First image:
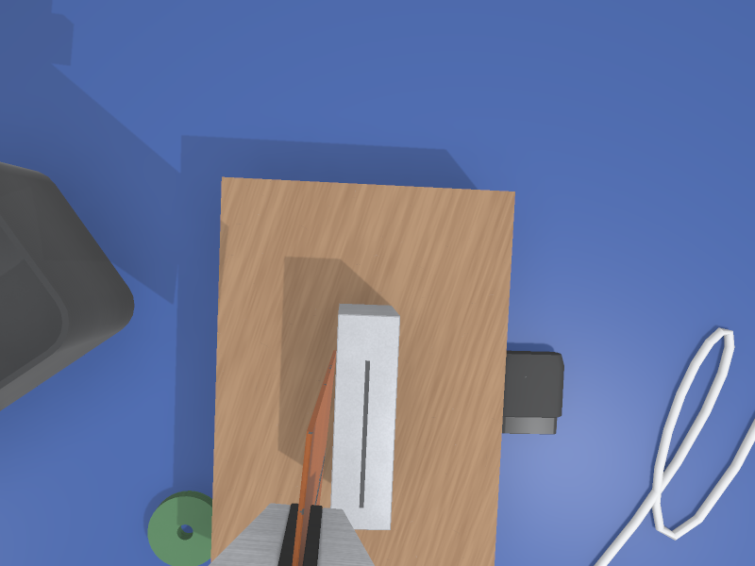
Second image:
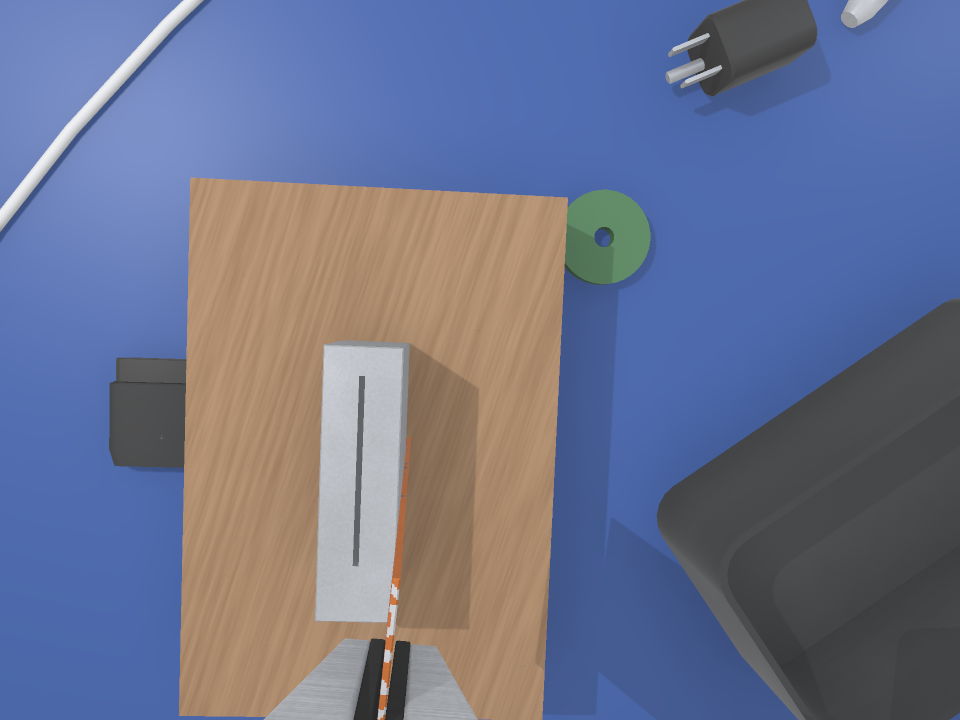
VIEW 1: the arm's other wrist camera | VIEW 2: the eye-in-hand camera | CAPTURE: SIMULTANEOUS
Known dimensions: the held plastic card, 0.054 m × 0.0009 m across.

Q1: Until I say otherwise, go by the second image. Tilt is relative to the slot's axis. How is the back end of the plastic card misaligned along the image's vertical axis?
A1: Tilted down

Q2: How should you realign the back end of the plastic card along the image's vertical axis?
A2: Tilt it up

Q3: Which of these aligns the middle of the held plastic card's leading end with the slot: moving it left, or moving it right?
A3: left

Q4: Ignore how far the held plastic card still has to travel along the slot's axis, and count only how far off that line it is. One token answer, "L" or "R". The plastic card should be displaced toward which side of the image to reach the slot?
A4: L

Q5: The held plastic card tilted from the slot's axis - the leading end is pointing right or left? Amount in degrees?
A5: left, 1°

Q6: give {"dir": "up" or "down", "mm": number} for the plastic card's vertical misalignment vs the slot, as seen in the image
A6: {"dir": "down", "mm": 11}

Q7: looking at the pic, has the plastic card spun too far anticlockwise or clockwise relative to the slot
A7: clockwise
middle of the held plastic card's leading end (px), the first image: (325, 439)
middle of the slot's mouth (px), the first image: (364, 434)
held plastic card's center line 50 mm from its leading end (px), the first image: (310, 509)
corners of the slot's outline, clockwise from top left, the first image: (365, 362), (370, 362), (363, 506), (359, 506)
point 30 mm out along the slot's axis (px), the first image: (367, 465)
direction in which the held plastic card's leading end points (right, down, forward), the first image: [-0.03, -0.03, 1.00]
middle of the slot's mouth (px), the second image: (358, 471)
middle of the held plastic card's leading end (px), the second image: (397, 549)
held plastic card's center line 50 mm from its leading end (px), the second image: (387, 651)
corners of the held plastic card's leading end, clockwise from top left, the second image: (406, 442), (410, 442), (387, 653), (383, 652)
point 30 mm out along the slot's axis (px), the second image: (345, 497)
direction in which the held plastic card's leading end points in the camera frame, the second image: [-0.08, -0.09, 0.99]
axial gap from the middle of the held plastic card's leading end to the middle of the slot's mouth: 37 mm
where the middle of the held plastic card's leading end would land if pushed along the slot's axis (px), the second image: (404, 508)
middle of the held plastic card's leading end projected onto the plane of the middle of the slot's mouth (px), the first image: (329, 406)

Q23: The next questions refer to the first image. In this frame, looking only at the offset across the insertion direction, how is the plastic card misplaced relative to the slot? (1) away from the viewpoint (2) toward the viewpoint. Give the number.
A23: 2

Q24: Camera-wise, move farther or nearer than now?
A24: Farther
